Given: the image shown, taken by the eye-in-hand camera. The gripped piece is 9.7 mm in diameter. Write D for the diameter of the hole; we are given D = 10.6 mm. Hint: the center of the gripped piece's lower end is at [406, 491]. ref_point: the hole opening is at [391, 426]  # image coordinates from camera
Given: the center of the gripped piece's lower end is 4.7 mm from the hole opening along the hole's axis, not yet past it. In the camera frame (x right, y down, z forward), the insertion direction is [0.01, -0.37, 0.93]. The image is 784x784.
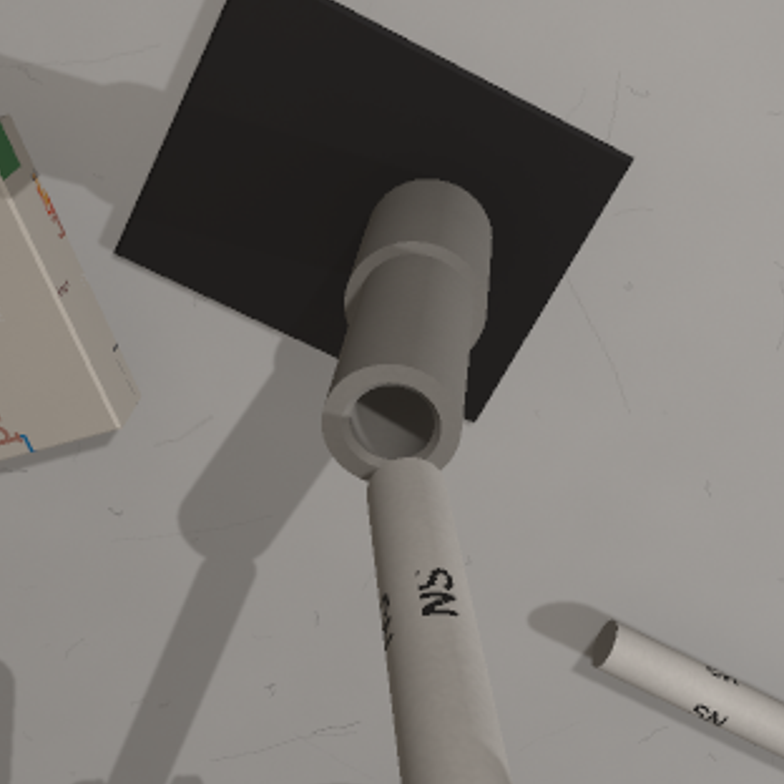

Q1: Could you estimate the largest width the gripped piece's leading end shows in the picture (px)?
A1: 80 px
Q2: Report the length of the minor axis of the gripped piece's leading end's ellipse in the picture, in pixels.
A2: 65 px
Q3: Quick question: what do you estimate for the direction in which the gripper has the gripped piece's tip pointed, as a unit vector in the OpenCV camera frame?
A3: [-0.18, -0.40, 0.90]
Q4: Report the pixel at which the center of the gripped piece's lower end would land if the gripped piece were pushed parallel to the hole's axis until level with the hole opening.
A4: [409, 469]
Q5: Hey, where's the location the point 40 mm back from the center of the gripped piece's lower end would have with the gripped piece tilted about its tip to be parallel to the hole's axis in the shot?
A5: [366, 736]
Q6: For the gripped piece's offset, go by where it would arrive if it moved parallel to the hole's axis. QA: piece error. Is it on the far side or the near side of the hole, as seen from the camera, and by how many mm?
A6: Far side, 5.7 mm
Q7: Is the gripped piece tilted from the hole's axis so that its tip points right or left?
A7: Left
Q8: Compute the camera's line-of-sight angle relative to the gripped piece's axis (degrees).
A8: 36°
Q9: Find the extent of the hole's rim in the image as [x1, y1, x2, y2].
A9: [348, 389, 434, 463]
